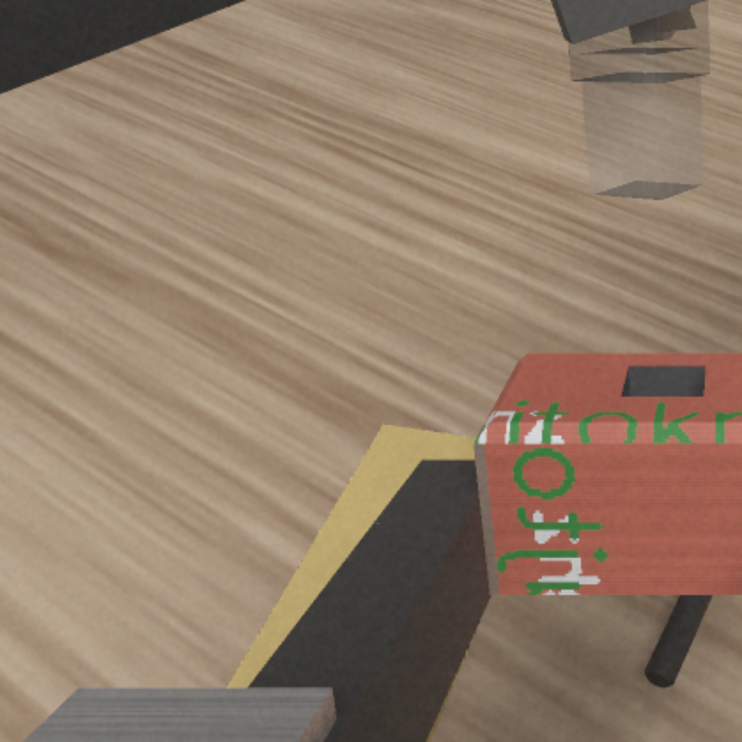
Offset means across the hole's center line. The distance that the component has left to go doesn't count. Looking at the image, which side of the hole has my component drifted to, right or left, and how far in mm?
Left, 1 mm
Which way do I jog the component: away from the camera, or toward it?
toward
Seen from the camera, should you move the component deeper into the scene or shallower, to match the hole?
Shallower
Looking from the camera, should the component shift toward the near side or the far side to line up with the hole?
Near side
